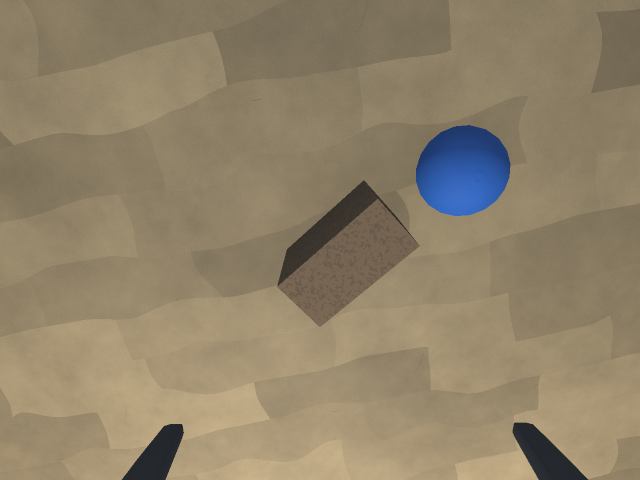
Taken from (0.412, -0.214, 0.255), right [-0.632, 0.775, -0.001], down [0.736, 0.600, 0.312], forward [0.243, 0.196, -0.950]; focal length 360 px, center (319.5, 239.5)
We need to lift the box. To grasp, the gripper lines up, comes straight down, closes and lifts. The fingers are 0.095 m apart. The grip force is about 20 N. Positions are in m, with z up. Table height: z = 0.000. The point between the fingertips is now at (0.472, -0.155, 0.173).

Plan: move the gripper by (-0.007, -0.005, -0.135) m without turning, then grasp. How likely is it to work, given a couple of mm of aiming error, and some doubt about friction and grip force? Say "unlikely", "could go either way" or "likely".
likely
